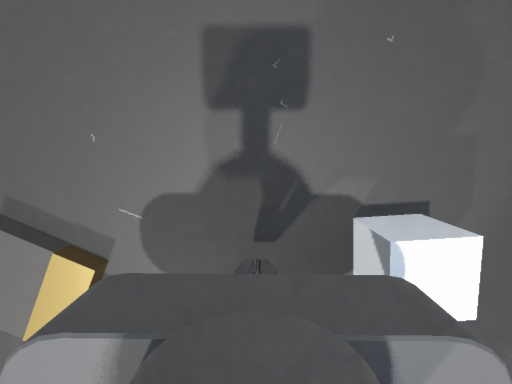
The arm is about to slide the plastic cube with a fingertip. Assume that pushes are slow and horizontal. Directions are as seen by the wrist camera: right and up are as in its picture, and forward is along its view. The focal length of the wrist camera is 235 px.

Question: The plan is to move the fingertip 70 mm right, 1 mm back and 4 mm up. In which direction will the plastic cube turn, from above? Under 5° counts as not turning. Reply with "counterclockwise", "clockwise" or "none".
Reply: none

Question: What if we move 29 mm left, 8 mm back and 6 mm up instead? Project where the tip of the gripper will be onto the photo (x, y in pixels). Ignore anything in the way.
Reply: [204, 255]
